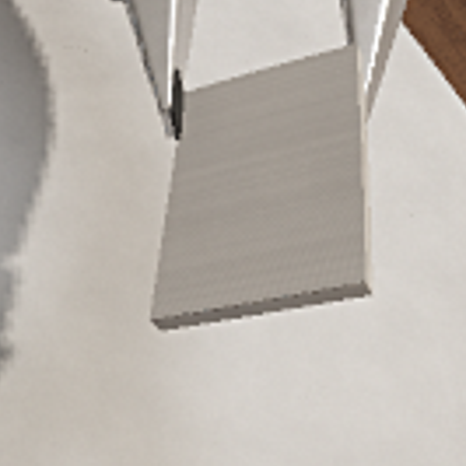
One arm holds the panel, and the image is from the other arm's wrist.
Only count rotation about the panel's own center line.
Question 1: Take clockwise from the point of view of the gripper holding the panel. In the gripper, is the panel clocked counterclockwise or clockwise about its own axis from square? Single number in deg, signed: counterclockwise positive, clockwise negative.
-17
